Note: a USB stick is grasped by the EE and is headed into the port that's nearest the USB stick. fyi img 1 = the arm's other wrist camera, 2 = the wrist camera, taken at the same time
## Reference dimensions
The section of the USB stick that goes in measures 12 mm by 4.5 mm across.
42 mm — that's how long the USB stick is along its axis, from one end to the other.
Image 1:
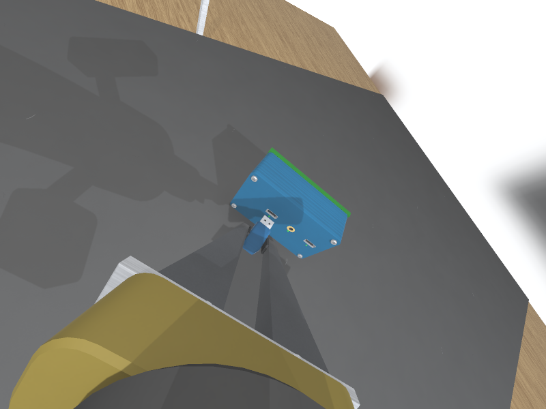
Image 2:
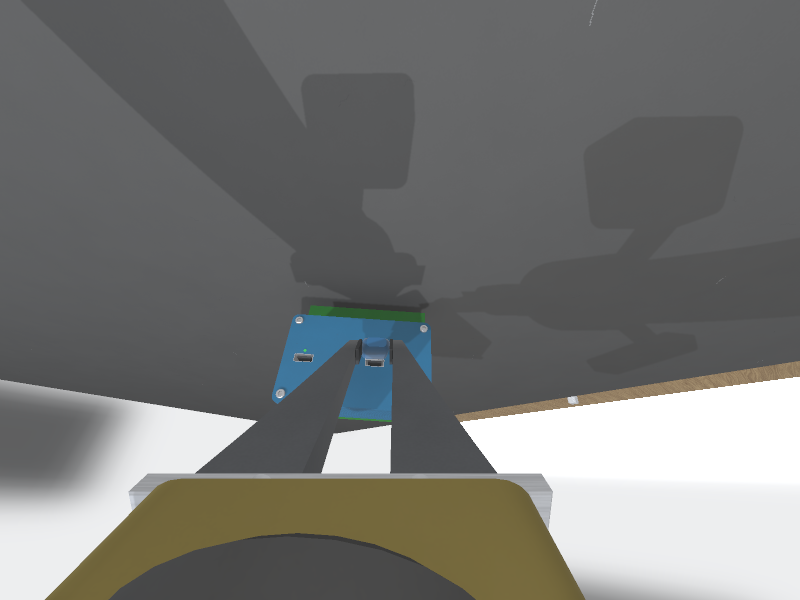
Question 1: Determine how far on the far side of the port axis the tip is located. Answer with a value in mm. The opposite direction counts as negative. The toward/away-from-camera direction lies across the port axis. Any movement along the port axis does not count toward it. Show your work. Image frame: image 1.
Image 1: tip at (268, 219), port at (271, 214)
Image 2: tip at (373, 357), port at (374, 362)
Let g be the gap along the axis, d the offset away from image 1's camera, and s the offset to the right in image 1
s ≈ 0.3 mm
In image 1 it looks 6.6 mm out along the axis: 0.8 g + 0.6 d = 6.6
In image 2 it looks 3.6 mm out along the axis: 0.35 g + 0.94 d - 0.06 s = 3.6
Solving: g = 7.4 mm, d = 1.1 mm
So: 1.1

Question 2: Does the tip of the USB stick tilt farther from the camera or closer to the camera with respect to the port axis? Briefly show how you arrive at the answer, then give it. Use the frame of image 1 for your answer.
If it were straight, the USB stick would be seen about 55° from end-on
It's seen about 45° from end-on
Its rear end leans 55 - 45 = 10° closer to the camera, so its tip points farther from the camera
So: Farther
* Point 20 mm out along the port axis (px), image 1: (262, 228)
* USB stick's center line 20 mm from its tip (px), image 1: (259, 232)
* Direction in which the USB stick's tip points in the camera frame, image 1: [0.39, -0.53, 0.75]
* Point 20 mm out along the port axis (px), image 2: (374, 351)
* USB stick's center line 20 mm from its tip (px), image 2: (375, 350)
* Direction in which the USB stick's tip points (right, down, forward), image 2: [-0.10, 0.37, 0.92]
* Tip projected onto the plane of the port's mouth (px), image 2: (374, 360)
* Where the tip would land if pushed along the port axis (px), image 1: (271, 214)

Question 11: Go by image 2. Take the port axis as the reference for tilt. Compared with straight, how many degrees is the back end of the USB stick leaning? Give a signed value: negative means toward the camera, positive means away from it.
-10°

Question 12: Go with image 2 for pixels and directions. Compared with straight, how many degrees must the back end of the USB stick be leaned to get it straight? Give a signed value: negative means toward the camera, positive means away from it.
+10°
